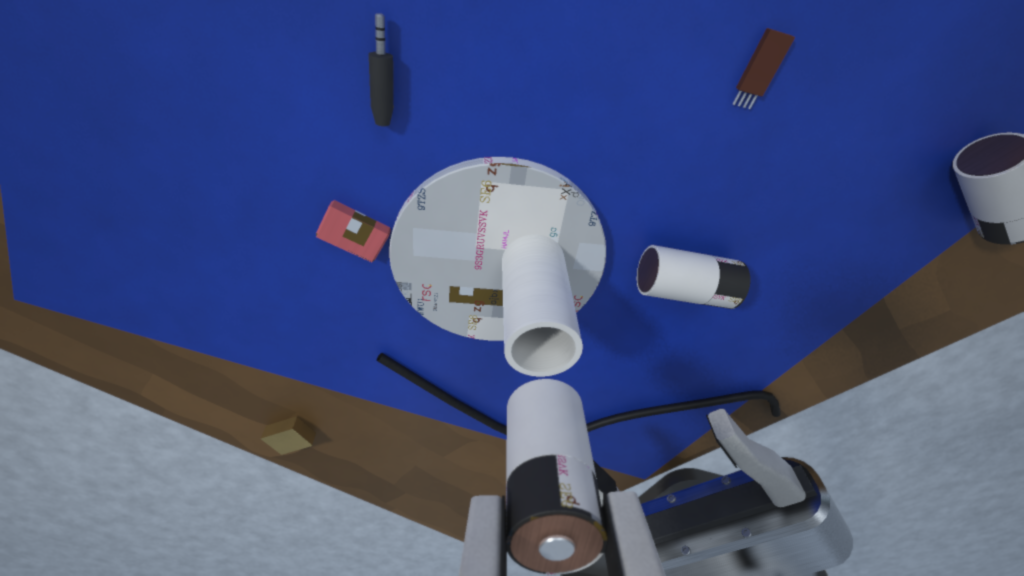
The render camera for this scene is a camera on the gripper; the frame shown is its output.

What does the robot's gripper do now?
Tilt the held battery's back end 11 deg away from the camera, pivoting on its leading end. Shift the held battery 2 mm right and 6 mm away from the camera. Then slide it straight in.

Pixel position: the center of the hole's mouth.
(543, 350)

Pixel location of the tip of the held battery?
(544, 407)

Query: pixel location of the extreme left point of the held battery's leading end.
(507, 411)

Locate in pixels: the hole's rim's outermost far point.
(545, 371)

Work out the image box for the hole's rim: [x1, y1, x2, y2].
[511, 326, 575, 372]

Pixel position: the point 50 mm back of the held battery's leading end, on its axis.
(556, 545)

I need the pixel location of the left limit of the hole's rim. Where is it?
(511, 353)

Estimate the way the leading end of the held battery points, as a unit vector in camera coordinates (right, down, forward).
[-0.01, -0.47, 0.88]

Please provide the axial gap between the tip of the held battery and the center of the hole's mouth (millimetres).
33 mm

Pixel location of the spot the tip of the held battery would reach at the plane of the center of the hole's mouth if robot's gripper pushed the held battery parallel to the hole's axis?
(537, 340)

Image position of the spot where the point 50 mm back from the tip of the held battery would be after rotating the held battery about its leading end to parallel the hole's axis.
(560, 563)
